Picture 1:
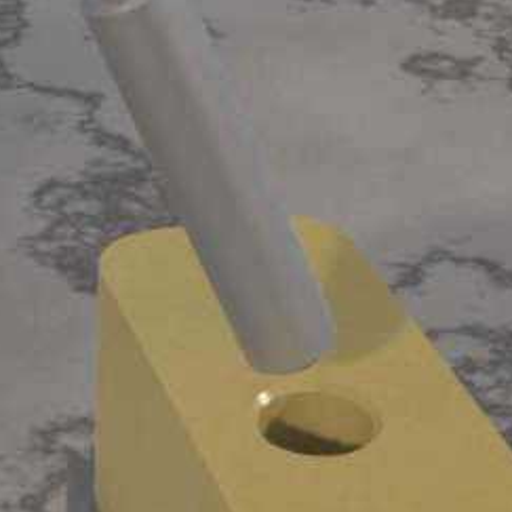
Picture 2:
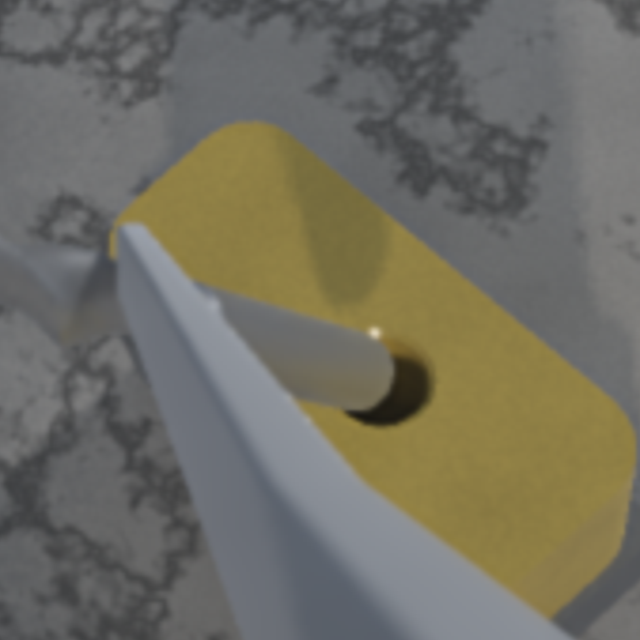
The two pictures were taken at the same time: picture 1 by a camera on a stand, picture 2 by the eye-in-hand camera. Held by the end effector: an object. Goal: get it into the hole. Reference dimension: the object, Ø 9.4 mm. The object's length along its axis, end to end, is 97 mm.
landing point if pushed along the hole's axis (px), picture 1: (288,424)

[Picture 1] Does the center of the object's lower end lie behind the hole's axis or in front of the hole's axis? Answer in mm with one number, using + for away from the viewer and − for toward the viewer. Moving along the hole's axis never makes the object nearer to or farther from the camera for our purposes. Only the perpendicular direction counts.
-1.6

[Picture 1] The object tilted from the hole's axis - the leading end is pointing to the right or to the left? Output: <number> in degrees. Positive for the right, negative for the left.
23

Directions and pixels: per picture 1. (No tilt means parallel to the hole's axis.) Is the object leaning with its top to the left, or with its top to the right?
Top to the left
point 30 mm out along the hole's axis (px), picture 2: (359,279)
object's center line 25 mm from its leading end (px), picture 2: (261,347)
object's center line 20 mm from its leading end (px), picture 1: (220,188)
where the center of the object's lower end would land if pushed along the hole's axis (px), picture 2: (363,398)
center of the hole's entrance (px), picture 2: (379,379)
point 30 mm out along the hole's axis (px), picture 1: (336,152)
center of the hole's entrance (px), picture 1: (315,417)
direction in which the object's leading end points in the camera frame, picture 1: [0.38, 0.77, 0.51]

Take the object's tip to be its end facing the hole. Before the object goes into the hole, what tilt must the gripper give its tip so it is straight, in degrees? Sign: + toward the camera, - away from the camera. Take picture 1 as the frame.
+6°

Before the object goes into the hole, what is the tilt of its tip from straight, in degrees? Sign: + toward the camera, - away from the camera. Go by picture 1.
-6°
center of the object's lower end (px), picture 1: (294,349)
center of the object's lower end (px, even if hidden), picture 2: (357,371)
